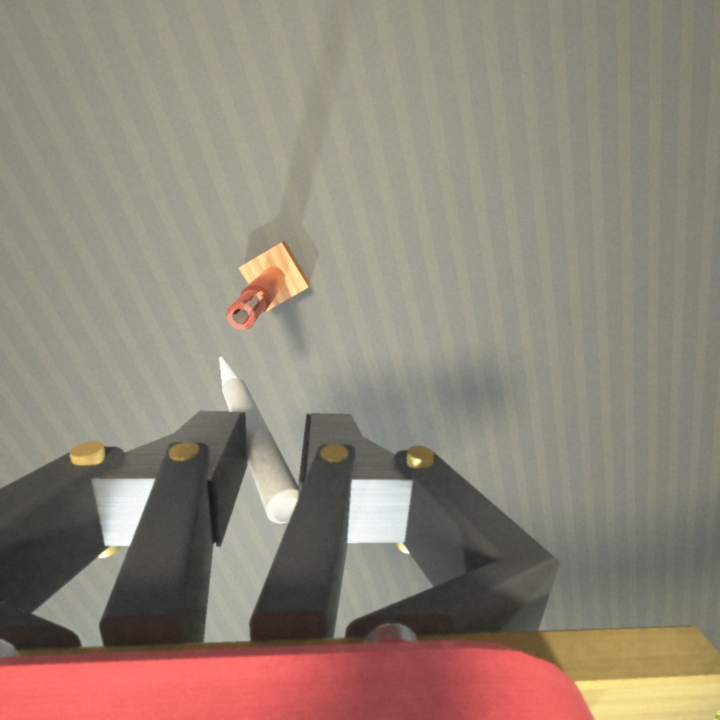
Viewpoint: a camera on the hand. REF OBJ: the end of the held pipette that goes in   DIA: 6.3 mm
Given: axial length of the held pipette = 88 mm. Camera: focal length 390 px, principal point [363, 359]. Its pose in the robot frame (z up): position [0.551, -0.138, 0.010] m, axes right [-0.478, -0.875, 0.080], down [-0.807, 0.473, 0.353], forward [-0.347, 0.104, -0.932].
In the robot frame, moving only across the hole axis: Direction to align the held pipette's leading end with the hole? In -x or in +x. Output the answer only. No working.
+x
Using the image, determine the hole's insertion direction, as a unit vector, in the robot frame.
[0.00, 0.00, -1.00]
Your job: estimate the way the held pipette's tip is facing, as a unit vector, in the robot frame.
[0.16, 0.33, -0.93]
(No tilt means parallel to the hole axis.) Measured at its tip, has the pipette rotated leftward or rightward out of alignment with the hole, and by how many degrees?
Leftward, 21°
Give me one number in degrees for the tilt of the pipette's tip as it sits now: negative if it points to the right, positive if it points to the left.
+21°
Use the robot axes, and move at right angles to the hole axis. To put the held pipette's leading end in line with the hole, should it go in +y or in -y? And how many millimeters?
3.6 mm -y
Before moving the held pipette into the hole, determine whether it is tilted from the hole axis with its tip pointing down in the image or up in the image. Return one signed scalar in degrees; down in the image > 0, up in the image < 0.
+1
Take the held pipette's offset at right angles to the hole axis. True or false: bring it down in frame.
False
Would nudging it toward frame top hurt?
No
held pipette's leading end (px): [221, 358]
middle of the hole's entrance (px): [240, 316]
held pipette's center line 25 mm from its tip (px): [231, 382]
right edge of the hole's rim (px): [249, 316]
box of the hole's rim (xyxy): [232, 308, 249, 324]
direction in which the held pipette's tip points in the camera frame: [-0.44, -0.30, 0.85]
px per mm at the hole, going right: 2.3
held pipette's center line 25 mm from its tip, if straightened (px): [199, 387]
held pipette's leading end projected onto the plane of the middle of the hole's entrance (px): [241, 331]
